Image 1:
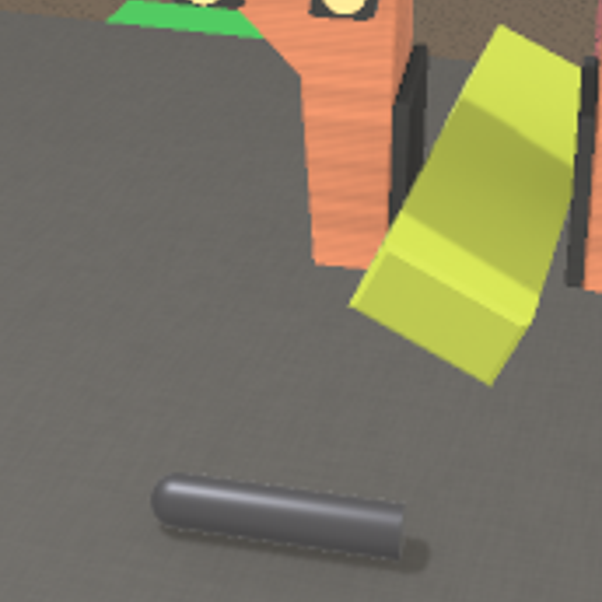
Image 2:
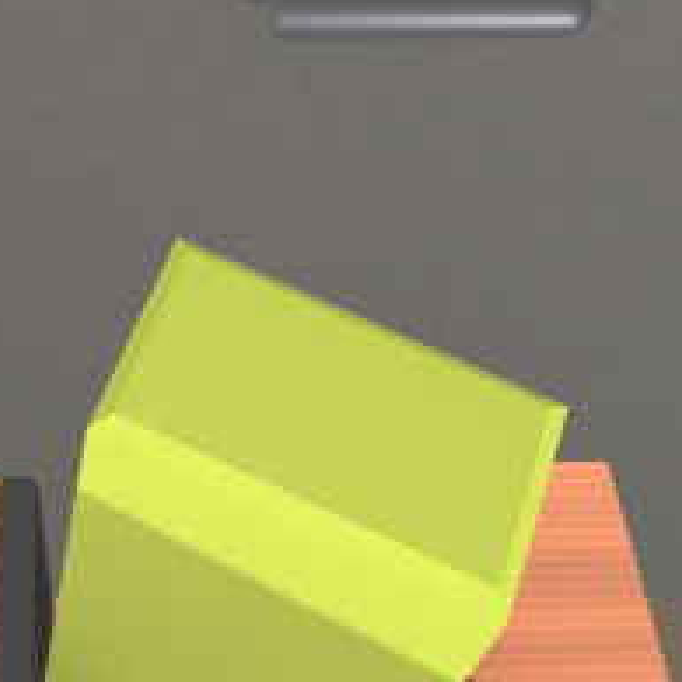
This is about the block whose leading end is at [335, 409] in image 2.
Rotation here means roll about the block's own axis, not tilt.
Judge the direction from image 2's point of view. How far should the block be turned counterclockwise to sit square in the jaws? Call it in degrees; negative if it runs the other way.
+25
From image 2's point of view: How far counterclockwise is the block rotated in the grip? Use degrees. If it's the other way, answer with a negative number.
-25
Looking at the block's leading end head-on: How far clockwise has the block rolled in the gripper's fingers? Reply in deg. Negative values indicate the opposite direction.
+25
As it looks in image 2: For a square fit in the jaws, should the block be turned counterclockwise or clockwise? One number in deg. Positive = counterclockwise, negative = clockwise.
+25
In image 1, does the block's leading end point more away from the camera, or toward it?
Toward
